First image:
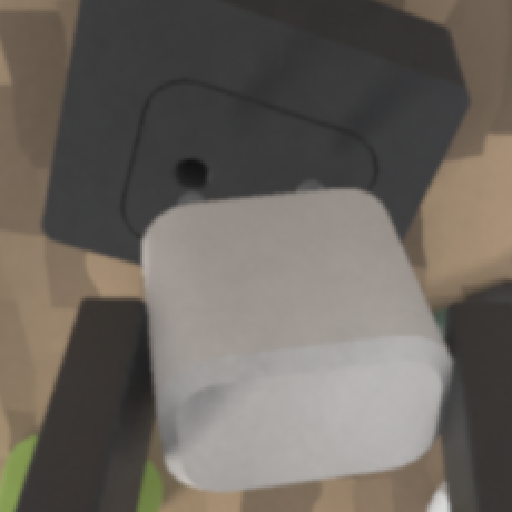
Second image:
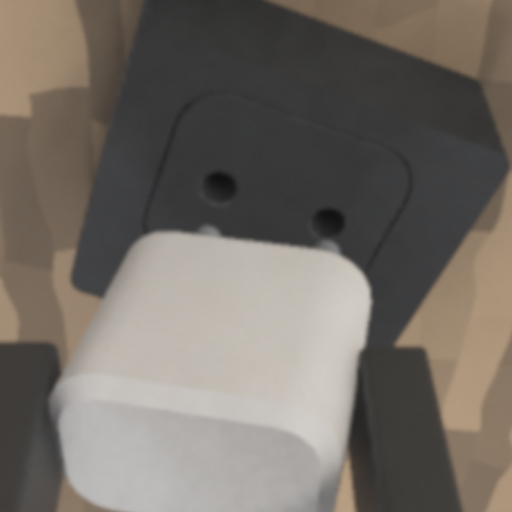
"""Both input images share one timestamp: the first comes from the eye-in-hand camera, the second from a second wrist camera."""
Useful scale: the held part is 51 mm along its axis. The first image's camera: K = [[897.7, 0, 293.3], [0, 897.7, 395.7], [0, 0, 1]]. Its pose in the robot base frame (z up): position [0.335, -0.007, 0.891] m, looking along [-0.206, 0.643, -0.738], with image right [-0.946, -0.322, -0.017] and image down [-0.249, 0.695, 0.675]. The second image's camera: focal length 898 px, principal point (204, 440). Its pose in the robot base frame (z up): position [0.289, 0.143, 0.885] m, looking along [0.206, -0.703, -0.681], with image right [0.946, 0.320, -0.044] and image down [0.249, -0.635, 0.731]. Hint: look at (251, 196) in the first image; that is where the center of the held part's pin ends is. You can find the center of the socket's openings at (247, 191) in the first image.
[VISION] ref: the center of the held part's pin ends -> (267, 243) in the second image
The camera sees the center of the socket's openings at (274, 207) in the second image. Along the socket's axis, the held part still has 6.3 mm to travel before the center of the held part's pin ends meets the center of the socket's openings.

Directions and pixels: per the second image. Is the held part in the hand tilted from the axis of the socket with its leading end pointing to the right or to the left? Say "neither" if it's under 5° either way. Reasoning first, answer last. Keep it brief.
Leading end at (267, 243)
50 mm back along its center line: (190, 463)
If it were straight, that would be at (268, 483)
The difference has a component of 77.0 px to the left
At about 8.26 px/mm, that's 77.0 / 8.26 = 9.3 mm
Its tail end leans asin(9.3 / 50) = 11° that way, so its leading end points to the right
Final answer: right
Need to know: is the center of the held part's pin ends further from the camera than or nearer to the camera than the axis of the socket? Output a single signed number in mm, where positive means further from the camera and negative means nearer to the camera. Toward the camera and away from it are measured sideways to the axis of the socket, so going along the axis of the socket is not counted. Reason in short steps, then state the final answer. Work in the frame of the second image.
The second image: leading end at (267, 243), socket at (274, 207)
The first image: leading end at (251, 196), socket at (247, 191)
Let g be the gap along the axis, d the offset away from the second image's camera, and s the offset to the right in the second image
s ≈ -1.2 mm
In the second image it looks 5.6 mm out along the axis: 0.54 g + 0.84 d + 0.01 s = 5.6
In the first image it looks 0.7 mm out along the axis: 0.5 g - 0.85 d + 0.16 s = 0.7
Solving: g = 6.3 mm, d = 2.6 mm
Final answer: +2.6
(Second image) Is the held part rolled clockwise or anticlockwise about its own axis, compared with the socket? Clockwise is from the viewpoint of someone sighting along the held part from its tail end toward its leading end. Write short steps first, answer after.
Across its leading end, its midline runs from (196, 234) to (339, 252)
Matched to the socket, that would run from (200, 214) to (333, 272)
So it's rolled about 19° anticlockwise
Final answer: anticlockwise
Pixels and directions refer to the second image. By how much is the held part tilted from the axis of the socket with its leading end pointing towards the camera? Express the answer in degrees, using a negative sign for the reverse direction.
-3
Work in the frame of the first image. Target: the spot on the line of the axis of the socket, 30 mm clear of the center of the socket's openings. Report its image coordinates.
(235, 298)
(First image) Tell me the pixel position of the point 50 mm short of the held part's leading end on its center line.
(308, 421)
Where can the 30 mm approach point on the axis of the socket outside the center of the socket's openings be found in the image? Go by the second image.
(276, 326)
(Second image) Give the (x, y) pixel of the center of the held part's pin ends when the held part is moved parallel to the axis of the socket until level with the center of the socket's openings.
(266, 221)
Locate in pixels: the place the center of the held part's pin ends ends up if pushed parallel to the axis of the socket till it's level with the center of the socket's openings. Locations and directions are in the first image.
(253, 176)
